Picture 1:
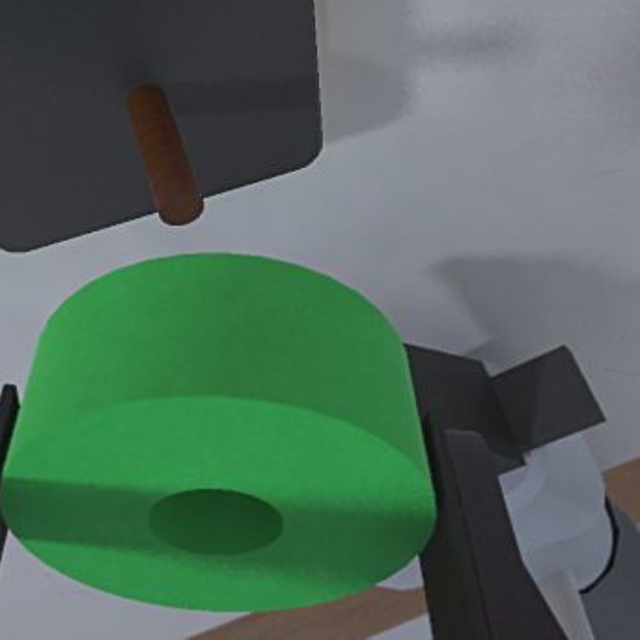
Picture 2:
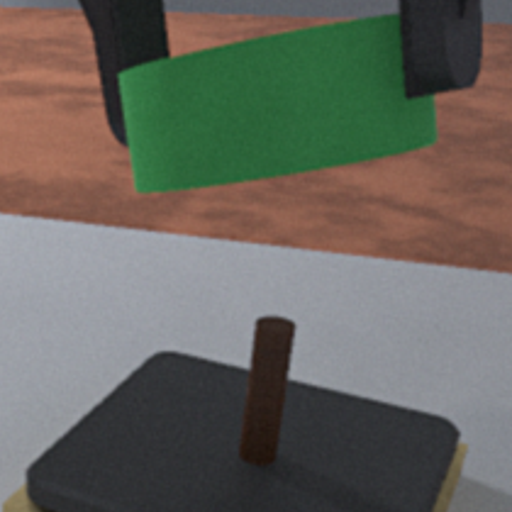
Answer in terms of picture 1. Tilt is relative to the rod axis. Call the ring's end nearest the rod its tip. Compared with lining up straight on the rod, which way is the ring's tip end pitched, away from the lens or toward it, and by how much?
Away from the lens, 8°
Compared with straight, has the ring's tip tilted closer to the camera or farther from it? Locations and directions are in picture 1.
Farther from the camera.
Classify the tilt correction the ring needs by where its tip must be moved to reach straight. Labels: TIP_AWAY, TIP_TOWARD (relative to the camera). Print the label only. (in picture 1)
TIP_TOWARD
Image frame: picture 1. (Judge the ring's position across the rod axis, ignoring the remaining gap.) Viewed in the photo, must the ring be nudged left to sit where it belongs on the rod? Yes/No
No
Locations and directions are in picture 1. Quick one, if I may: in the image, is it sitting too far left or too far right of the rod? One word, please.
left
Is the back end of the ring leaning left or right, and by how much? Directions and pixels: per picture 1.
Left, 16°
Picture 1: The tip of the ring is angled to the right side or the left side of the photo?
It is angled to the right side.
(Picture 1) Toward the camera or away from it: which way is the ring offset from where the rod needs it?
Away
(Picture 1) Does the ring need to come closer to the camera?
Yes.
